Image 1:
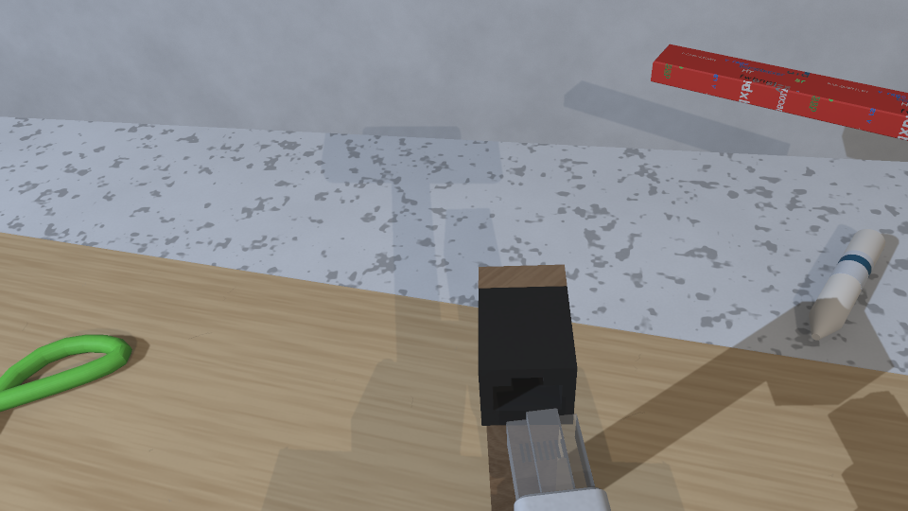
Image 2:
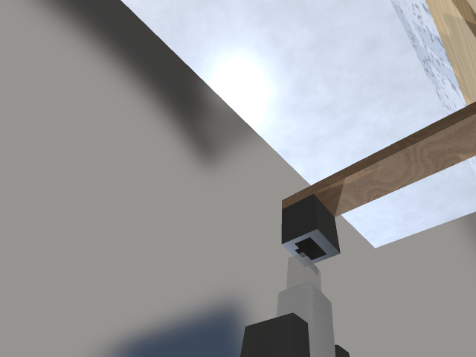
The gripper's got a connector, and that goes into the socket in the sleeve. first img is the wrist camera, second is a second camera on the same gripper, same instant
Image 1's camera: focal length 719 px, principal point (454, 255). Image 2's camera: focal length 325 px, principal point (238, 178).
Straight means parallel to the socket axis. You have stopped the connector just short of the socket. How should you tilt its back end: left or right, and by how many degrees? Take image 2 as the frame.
Right, 2°

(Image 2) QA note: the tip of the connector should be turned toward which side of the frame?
Left

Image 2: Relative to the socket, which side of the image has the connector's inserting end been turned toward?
Right

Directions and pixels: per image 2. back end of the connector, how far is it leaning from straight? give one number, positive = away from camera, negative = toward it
-6°

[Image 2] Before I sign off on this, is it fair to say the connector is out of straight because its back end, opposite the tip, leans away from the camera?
No

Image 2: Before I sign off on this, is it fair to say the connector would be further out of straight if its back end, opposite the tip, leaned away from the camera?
No

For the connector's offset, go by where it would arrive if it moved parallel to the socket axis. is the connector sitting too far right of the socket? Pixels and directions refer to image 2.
no
